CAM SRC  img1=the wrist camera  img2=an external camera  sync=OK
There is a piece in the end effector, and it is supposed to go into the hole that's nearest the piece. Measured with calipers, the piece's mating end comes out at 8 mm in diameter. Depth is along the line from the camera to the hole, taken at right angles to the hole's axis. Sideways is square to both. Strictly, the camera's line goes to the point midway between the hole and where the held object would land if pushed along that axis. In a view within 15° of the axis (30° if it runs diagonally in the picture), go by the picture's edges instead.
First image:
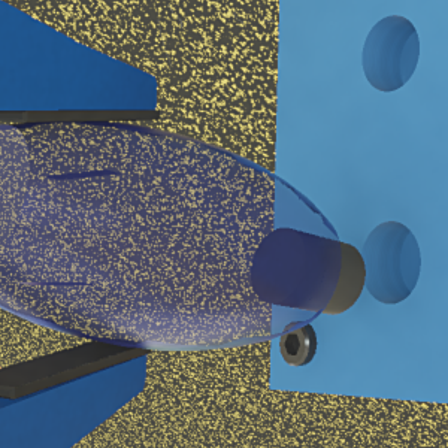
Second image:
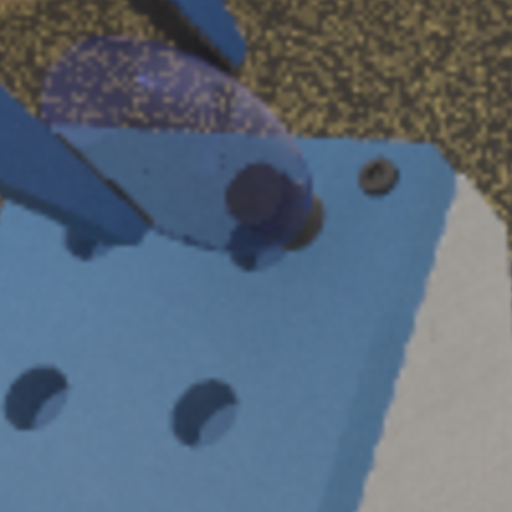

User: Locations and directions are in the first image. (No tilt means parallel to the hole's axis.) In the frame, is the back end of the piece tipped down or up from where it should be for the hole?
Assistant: up
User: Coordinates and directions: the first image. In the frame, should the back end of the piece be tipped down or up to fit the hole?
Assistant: down
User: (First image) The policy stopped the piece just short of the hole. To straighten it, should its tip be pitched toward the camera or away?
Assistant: Its tip should be pitched toward the camera.
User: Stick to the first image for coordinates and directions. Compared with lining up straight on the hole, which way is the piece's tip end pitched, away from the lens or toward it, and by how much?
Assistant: Away from the lens, 2°
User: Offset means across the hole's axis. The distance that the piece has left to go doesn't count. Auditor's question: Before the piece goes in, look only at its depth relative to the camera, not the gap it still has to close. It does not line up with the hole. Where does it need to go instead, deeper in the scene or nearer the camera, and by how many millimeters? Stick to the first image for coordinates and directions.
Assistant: Nearer the camera, 6 mm
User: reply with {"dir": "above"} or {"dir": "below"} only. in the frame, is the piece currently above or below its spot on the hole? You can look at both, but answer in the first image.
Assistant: {"dir": "below"}
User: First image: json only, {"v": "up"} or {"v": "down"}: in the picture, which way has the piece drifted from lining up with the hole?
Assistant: {"v": "down"}
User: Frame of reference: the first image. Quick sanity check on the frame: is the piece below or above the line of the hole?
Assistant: Below
